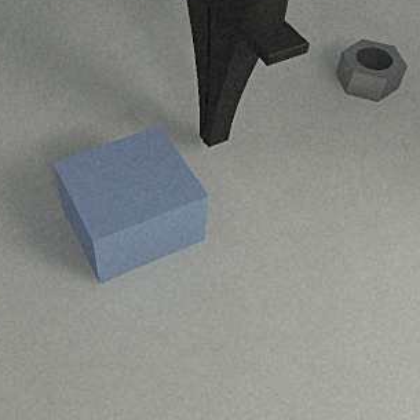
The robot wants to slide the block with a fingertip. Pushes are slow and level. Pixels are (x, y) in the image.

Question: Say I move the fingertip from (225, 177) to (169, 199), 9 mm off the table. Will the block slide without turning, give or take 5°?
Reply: Yes
